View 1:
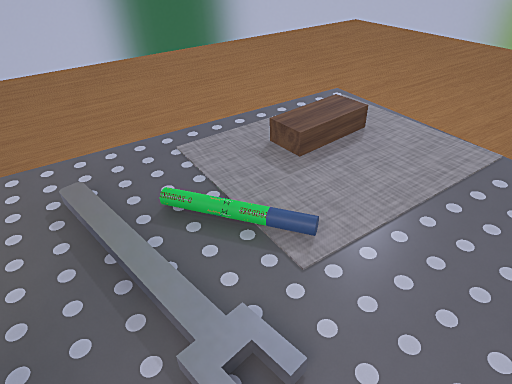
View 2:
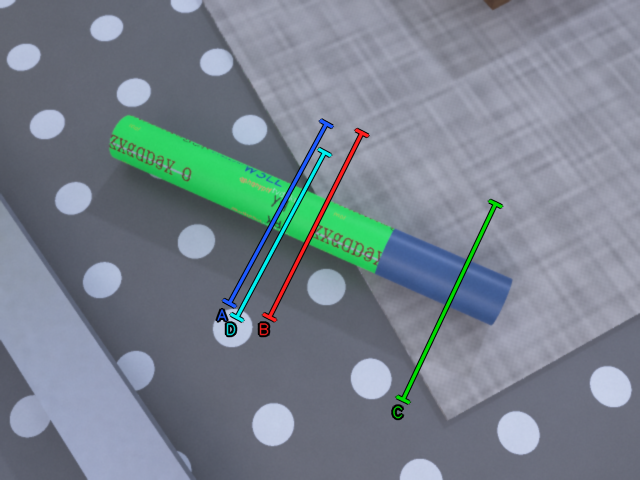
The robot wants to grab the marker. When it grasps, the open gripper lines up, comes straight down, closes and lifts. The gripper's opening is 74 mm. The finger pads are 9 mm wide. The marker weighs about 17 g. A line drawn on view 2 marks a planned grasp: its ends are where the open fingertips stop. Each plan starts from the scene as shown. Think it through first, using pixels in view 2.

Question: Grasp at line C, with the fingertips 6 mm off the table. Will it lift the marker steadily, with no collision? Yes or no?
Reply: Open fingertips: [403, 399] and [495, 203]
Way in: clear.
The fingers overlap it by 10 mm from their tips.
Width at the pads: 15 mm
Once gripped, the pads press on it head-on.
Weight: about 17 g
Center of mass: [303, 215], 55 mm horizontally from the middle of where it's gripped
The pads can hold that.
Answer: Yes

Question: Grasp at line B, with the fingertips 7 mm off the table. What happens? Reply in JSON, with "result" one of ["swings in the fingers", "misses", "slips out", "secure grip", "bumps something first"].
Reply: Open fingertips: [269, 317] and [361, 132]
Way in: clear.
The fingers overlap it by 9 mm from their tips.
Width at the pads: 15 mm
Once gripped, the pads press on it head-on.
Weight: about 17 g
Center of mass: [303, 215], 5 mm horizontally from the middle of where it's gripped
The pads can hold that.
Answer: {"result": "secure grip"}
